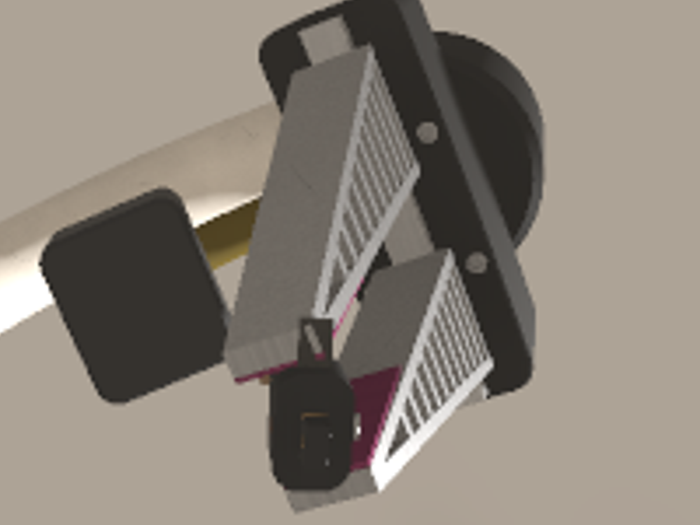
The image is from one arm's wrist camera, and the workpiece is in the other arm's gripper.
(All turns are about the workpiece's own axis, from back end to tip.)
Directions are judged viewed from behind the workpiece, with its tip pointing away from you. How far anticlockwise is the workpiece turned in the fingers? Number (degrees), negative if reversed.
25
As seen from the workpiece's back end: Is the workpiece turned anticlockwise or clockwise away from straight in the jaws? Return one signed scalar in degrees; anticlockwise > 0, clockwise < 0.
25
